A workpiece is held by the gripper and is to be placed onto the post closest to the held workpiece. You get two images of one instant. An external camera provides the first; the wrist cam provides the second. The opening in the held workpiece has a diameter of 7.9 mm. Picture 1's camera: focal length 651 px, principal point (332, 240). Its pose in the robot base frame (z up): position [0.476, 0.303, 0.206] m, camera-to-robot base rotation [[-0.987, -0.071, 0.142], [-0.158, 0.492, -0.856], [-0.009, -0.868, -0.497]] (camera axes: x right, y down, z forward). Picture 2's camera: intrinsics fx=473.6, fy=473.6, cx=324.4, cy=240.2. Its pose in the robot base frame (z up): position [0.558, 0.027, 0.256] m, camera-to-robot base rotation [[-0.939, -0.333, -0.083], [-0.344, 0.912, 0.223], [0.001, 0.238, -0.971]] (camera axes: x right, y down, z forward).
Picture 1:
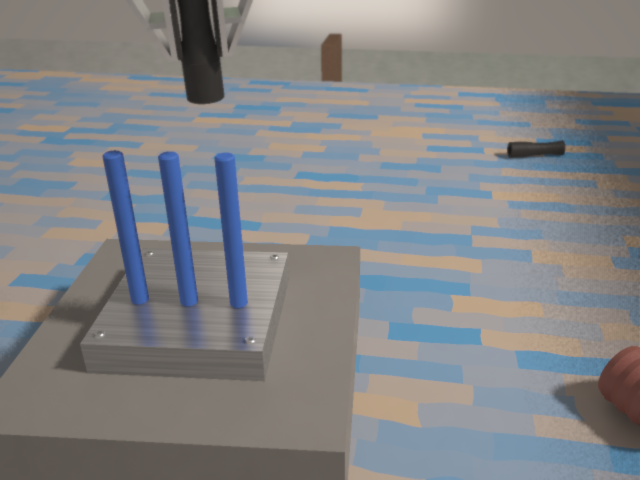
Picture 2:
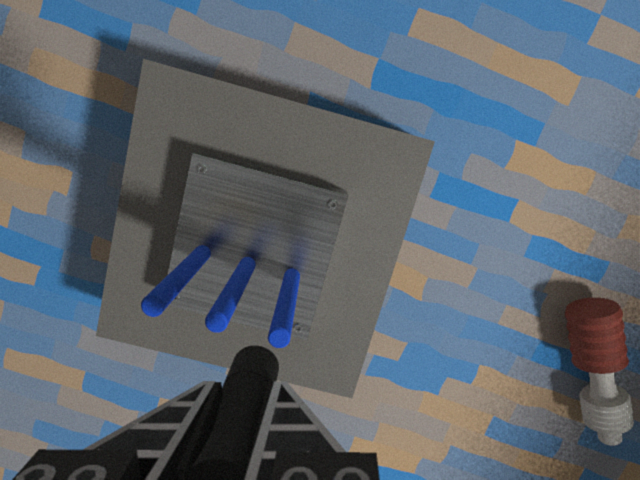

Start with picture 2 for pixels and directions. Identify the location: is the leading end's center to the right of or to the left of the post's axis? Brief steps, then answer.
Leading end at (256, 365), post at (278, 338)
Gap along the axis ≈ 20.8 mm
Pushed straight on, it lands at (265, 333)
Its miss has a component of 14.4 px left
Scale that way ≈ 3.13 px/mm
Offset = 14.4 / 3.13 = 4.6 mm
Answer: Left
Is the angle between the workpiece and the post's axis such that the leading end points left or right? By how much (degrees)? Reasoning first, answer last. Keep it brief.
Leading end at (256, 365)
30 mm back along its center line: (233, 437)
If it were straight, that would be at (236, 434)
The difference has a component of 2.3 px left
At about 4.66 px/mm, that's 2.3 / 4.66 = 0.5 mm
Its tail end leans asin(0.5 / 30) = 1° that way, so its leading end points right
Answer: Right, 1°
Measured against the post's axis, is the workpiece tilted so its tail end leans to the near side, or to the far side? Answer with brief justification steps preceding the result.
If it were straight, the workpiece would be seen about 30° from end-on
It's seen about 31° from end-on
Its tail end leans 31 - 30 = 1° to the far side, so its leading end points to the near side
Answer: Far side
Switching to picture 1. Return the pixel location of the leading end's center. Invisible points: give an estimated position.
(205, 98)
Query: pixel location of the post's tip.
(224, 155)
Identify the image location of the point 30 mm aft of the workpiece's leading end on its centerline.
(193, 7)
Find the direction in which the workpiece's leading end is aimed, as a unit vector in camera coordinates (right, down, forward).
[0.03, 0.85, 0.52]
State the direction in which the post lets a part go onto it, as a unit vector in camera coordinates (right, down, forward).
[0.01, 0.87, 0.50]
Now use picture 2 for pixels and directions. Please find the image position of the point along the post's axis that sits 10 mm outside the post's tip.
(275, 353)
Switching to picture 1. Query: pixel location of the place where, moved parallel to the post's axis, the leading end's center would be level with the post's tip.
(212, 154)
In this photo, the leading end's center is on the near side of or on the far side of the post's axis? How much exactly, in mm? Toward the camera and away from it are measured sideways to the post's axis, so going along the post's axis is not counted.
Far side, 1.7 mm
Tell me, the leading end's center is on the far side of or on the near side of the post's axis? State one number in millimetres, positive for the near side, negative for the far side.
-1.7
